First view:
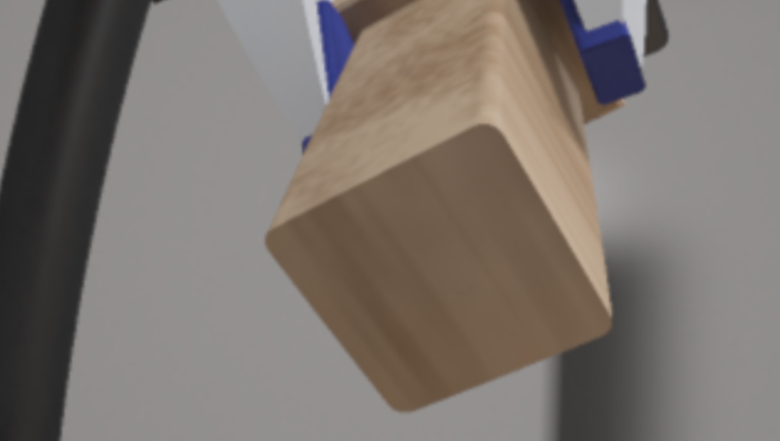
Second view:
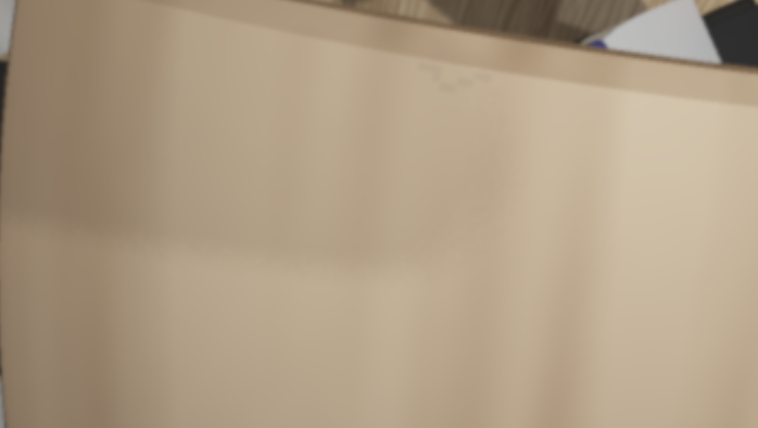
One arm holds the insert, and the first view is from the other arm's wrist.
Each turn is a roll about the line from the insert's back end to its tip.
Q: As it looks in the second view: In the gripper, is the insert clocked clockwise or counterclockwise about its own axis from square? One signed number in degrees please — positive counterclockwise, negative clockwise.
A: -8
